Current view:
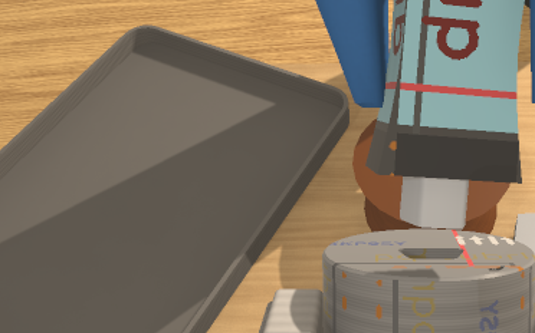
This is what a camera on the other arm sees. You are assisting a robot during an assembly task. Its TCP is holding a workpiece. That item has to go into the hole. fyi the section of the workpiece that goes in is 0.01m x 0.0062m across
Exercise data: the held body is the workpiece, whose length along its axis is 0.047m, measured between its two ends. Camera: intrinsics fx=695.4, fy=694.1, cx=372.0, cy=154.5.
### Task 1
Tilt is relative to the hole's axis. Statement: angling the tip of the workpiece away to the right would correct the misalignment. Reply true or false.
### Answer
true

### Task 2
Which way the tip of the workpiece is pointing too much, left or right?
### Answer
It points too much to the left.

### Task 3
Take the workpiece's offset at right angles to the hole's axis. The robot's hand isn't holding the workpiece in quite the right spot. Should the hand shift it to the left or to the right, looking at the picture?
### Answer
It should shift it to the left.

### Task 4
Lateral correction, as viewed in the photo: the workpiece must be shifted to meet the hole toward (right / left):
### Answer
Left

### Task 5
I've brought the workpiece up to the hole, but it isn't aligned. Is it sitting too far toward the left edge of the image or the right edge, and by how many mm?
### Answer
The right edge, 0.7 mm

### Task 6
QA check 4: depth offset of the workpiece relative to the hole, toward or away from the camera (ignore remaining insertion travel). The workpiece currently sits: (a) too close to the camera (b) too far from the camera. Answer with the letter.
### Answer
a
